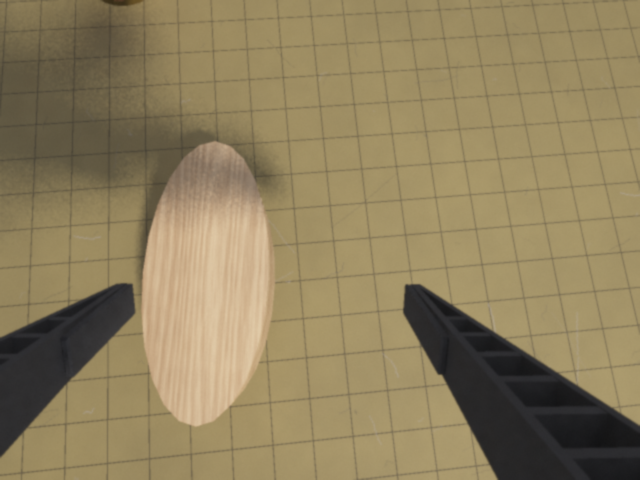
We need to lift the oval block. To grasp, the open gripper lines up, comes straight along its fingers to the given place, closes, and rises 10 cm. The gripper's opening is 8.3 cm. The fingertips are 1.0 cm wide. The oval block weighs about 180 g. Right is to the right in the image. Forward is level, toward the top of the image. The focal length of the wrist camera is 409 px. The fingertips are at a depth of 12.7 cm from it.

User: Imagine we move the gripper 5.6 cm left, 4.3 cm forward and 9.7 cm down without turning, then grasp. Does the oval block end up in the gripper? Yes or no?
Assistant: No

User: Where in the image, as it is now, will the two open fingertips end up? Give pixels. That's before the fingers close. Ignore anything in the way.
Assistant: (109, 228) and (260, 229)

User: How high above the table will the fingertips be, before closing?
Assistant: 2.1 cm
